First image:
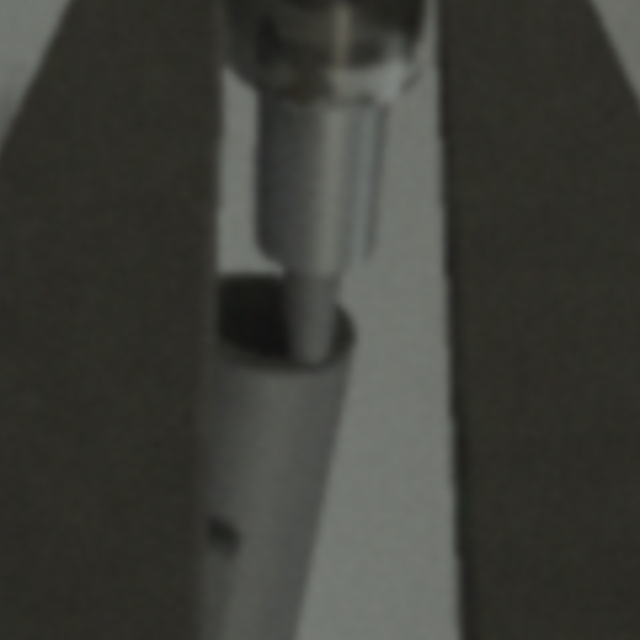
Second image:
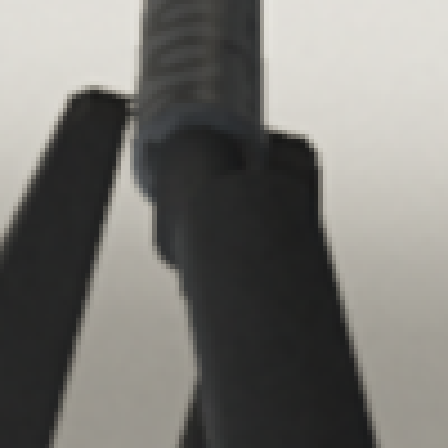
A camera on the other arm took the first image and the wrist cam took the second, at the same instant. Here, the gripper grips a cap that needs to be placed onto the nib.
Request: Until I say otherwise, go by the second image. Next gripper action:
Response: Tilt the cap's tail end 6 degrees left and 3 degrees closer to the camera, pivoting on its leading end. Move the cap 4 mm left and 7 mm farther from the camera. Then guide it straight on.
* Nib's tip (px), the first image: (308,351)
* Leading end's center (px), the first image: (268,318)
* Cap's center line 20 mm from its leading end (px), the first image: (215,595)
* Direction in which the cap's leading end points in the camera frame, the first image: [0.17, -0.91, -0.38]
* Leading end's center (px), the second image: (249,231)
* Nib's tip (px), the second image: (195,289)
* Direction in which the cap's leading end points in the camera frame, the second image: [-0.15, -0.59, 0.80]
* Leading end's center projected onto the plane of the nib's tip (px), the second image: (249,210)
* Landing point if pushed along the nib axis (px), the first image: (270,275)
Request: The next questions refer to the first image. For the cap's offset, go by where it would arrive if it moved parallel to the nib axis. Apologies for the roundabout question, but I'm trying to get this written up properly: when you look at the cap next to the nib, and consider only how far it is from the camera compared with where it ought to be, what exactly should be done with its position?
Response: Move it closer to the camera
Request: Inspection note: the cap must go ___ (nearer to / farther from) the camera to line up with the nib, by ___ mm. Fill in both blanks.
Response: Nearer to, 7 mm
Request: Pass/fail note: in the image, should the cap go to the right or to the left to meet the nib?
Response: To the right
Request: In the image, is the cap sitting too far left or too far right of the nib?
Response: Left
